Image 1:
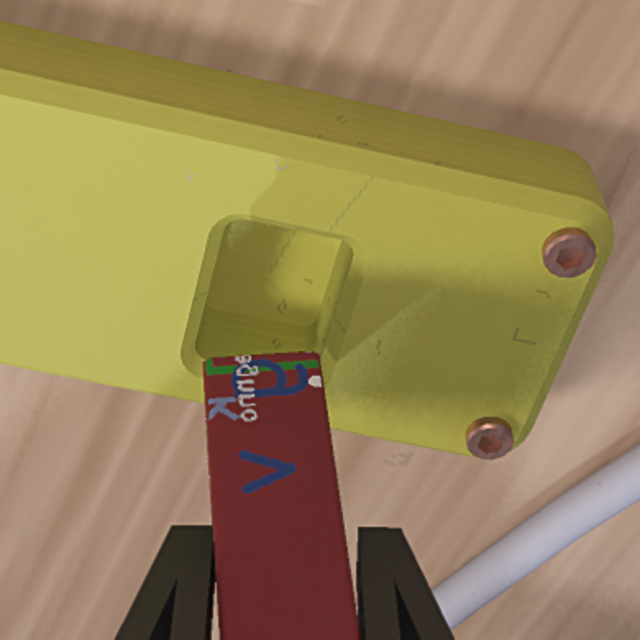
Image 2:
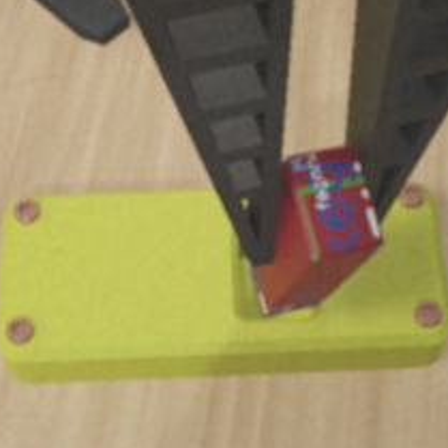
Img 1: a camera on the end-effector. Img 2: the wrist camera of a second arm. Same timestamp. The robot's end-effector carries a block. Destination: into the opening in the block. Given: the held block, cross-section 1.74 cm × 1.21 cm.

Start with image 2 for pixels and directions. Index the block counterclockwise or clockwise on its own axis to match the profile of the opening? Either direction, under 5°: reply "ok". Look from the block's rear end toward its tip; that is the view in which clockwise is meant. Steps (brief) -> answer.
Across its tip, its midline runs from [269, 229] to [290, 309]
Matched to the opening, that would run from [278, 229] to [281, 309]
So it's rolled about 13° counterclockwise
So: Clockwise
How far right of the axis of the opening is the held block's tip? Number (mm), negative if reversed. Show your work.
Tip at [279, 269], opening at [275, 270]
Gap along the axis ≈ 9.9 mm
Pushed straight in, it lands at [278, 292]
Its miss has a component of 3.9 px right
Scale that way ≈ 5.02 px/mm
Offset = 3.9 / 5.02 = 0.8 mm
So: 0.8
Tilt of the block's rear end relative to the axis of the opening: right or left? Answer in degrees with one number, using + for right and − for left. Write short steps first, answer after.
Tip at [279, 269]
30 mm back along its center line: [318, 220]
If it were straight, that would be at [284, 184]
The difference has a component of 35.3 px right
At about 6.06 px/mm, that's 35.3 / 6.06 = 5.8 mm
Its rear end leans asin(5.8 / 30) = 11° that way, so its tip points left
So: 11
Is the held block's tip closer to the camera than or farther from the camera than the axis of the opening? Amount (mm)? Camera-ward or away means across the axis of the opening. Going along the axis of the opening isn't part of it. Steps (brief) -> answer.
Image 2: tip at [279, 269], opening at [275, 270]
Image 1: tip at [260, 400], opening at [271, 310]
Let g be the gap along the axis, d the offset away from image 2's camera, and s the offset to the right in image 2
s ≈ 0.8 mm
In image 2 it looks 0.3 mm out along the axis: 0.47 g + 0.89 d = 0.3
In image 1 it looks 9.7 mm out along the axis: 0.58 g - 0.78 d + 0.24 s = 9.7
Solving: g = 9.9 mm, d = -4.9 mm
So: 4.9 mm closer
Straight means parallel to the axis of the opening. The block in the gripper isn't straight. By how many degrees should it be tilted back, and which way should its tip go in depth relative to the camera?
12°, tip toward the camera
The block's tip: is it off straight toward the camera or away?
Away, by 12°.
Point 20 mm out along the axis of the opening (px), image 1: [265, 427]
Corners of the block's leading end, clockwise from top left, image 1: [209, 357], [311, 350], [307, 438], [213, 445]
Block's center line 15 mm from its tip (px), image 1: [273, 522]
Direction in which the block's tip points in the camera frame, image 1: [-0.09, -0.73, 0.68]
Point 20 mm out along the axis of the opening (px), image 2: [278, 219]
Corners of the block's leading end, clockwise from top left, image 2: [242, 235], [295, 224], [316, 303], [264, 314]
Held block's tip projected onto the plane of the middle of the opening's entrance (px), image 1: [263, 344]
